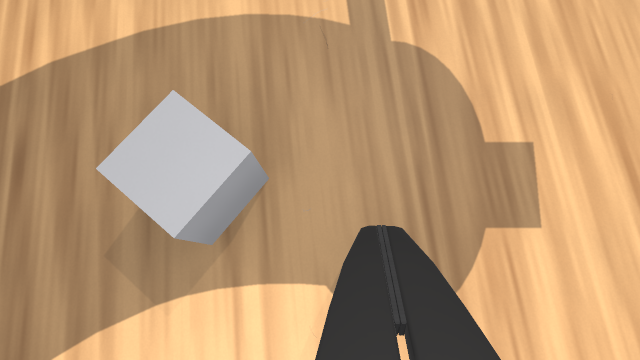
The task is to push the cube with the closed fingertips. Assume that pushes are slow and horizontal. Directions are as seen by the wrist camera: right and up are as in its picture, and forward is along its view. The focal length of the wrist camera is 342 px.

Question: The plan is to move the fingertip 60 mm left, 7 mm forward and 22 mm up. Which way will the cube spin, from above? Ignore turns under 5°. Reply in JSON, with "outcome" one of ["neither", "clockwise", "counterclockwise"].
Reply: {"outcome": "counterclockwise"}

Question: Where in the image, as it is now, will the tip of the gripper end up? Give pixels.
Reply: [210, 167]

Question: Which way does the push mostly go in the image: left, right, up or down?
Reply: left

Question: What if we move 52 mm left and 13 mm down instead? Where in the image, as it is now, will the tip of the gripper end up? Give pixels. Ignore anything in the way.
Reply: [227, 268]

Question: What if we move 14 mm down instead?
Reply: [380, 272]

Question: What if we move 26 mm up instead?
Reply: [380, 155]

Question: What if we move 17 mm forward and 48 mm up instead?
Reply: [372, 102]
